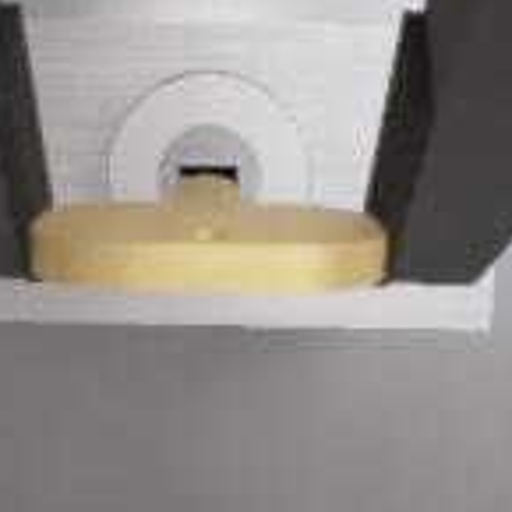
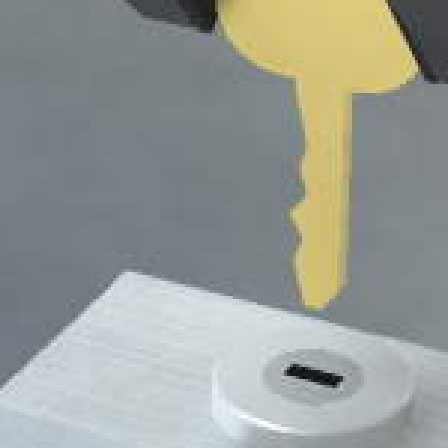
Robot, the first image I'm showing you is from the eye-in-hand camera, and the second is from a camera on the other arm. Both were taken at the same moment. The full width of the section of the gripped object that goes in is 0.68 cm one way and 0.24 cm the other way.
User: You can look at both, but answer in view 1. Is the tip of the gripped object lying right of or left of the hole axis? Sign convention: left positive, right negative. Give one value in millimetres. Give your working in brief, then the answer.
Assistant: Leading end at (208, 186), hole at (208, 177)
Gap along the axis ≈ 10.6 mm
Pushed straight in, it lands at (208, 177)
Its miss has a component of 0.0 px right
Scale that way ≈ 8.18 px/mm
Offset = 0.0 / 8.18 = 0.0 mm
=> 0.0
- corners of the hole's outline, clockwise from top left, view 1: (179, 164), (238, 165), (238, 189), (178, 188)
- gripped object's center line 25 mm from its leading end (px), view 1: (208, 212)
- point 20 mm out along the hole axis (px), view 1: (208, 194)
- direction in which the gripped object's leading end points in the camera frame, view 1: [0.01, -0.25, 0.97]
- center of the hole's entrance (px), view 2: (313, 376)
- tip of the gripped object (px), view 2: (316, 302)
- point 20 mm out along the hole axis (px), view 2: (318, 236)
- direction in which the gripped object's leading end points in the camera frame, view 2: [-0.03, 0.91, 0.41]
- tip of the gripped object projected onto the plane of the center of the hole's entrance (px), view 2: (313, 376)
